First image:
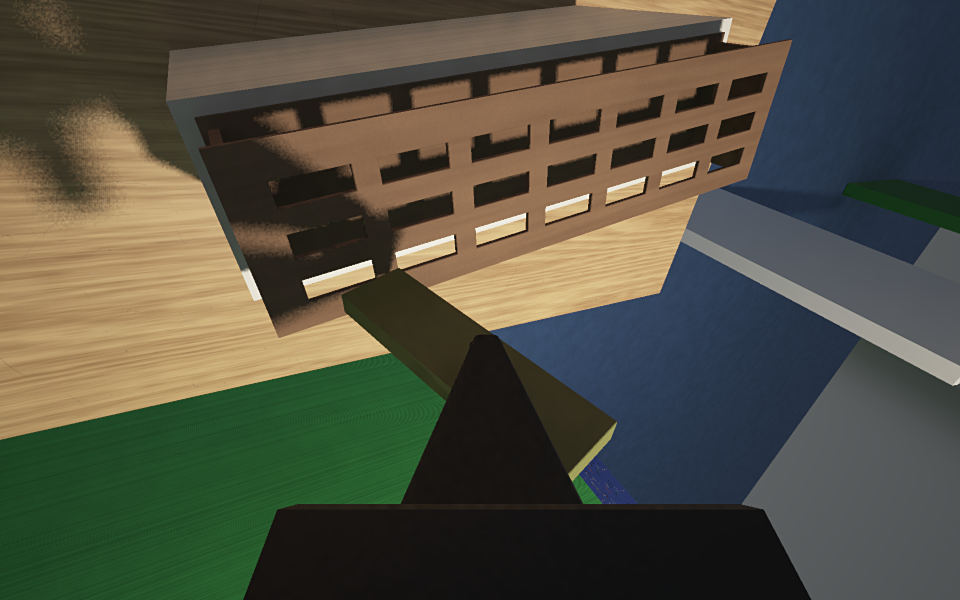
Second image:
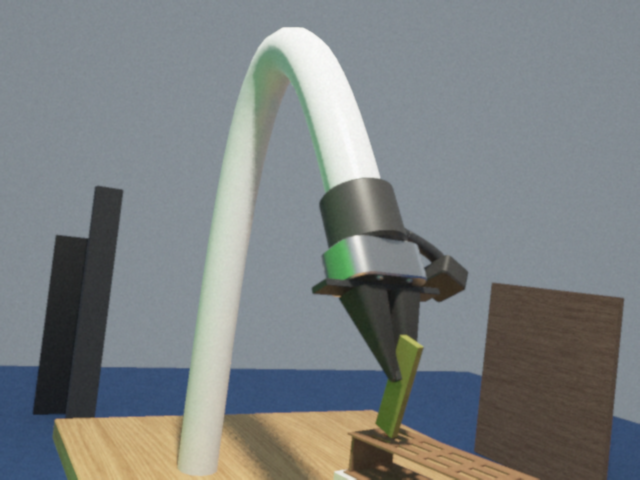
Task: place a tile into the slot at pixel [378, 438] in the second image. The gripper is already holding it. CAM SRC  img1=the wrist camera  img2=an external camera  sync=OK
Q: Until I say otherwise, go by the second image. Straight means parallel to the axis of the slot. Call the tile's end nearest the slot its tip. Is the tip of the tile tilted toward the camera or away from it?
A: away
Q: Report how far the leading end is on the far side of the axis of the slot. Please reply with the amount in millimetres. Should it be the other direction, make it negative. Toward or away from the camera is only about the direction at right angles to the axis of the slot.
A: -5.0
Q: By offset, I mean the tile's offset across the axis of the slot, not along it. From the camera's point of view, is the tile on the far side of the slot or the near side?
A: The near side
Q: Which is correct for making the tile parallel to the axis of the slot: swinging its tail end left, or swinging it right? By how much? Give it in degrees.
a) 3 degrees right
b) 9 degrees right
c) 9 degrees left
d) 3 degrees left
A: c
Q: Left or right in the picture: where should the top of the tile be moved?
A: Left
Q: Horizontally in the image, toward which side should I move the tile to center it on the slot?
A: The left.
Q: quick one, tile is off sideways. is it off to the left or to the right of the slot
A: to the right
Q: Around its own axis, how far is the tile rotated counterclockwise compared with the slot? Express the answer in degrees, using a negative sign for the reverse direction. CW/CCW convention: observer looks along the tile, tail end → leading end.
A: -3
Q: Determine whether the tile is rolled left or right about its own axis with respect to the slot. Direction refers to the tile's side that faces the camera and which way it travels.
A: left
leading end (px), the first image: (372, 288)
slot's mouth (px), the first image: (341, 280)
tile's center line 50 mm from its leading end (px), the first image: (492, 383)
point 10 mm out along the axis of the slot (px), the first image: (350, 297)
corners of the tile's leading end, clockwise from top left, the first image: (340, 294), (398, 267), (399, 283), (344, 311)
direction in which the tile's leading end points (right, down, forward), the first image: [-0.71, -0.47, 0.53]
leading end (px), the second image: (385, 430)
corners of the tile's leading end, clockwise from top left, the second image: (374, 424), (380, 422), (397, 437), (391, 438)
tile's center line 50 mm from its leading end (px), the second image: (402, 373)
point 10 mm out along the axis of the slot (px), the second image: (380, 426)
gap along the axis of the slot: 8.6 mm
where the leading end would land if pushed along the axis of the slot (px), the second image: (384, 441)
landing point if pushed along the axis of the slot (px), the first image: (363, 275)
